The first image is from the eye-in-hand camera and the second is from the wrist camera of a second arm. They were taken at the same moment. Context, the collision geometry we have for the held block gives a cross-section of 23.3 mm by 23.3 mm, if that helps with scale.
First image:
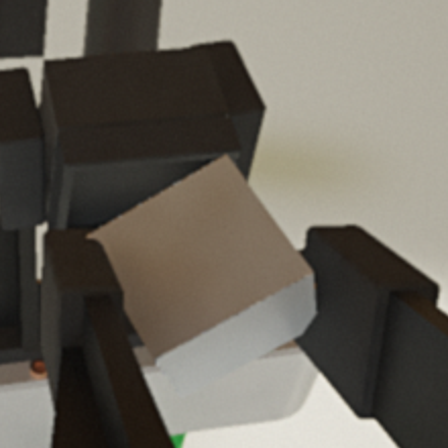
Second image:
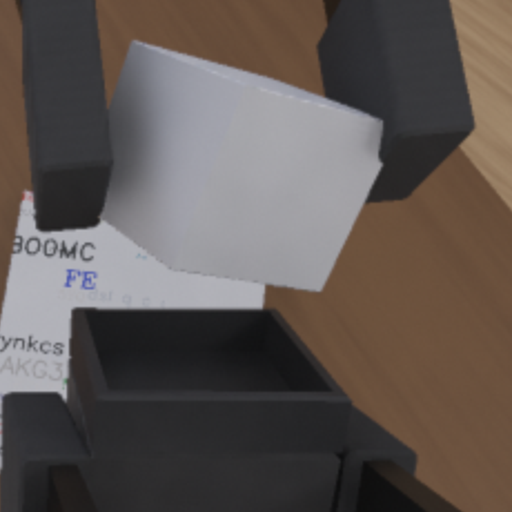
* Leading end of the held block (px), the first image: x=167, y=227
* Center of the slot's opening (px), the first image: x=140, y=208
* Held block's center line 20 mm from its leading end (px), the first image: x=237, y=335
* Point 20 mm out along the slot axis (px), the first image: x=167, y=312
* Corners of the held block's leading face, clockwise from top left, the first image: x=83, y=237, x=226, y=154, x=242, y=218, x=118, y=289
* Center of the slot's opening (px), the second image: x=196, y=347
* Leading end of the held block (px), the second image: x=193, y=245
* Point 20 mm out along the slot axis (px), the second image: x=215, y=187
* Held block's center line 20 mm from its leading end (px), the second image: x=257, y=90
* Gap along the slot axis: 10 mm
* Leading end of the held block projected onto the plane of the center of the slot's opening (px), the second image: x=185, y=319
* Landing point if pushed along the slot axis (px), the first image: x=153, y=175

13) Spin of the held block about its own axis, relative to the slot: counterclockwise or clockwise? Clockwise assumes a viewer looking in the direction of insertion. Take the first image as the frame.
Counterclockwise

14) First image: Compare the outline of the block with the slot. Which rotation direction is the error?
Counterclockwise

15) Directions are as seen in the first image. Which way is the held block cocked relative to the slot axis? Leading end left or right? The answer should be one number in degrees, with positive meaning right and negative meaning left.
-15

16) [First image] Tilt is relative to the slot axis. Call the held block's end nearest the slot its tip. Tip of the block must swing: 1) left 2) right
2

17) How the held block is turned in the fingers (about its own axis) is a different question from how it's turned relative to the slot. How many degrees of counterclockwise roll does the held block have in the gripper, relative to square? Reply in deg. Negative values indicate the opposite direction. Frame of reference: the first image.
23

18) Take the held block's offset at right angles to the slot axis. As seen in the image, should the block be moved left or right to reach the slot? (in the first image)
Left

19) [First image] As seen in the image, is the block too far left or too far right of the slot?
Too far right

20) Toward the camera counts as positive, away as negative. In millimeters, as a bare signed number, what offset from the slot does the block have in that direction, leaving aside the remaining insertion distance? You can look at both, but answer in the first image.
9

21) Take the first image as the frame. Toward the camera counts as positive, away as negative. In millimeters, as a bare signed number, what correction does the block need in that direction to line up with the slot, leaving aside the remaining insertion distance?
-9
